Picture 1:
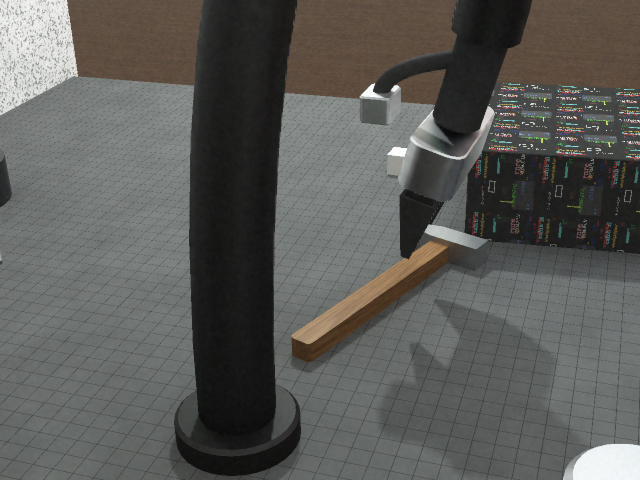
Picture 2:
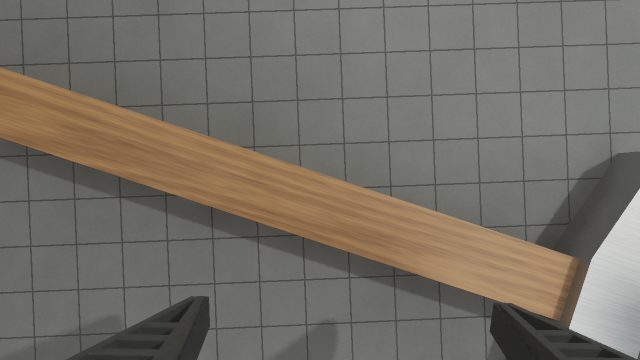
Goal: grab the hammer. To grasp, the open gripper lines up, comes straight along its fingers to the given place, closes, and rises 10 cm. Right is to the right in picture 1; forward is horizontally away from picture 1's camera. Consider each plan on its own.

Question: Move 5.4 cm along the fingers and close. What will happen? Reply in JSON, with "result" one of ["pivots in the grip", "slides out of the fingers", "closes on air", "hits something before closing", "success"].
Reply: {"result": "hits something before closing"}

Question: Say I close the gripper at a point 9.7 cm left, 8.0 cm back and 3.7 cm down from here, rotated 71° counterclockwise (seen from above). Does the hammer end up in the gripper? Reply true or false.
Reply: false

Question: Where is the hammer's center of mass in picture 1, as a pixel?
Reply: (439, 251)

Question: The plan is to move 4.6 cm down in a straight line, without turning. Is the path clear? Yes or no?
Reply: No

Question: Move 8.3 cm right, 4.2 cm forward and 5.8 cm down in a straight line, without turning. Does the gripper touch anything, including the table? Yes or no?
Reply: Yes
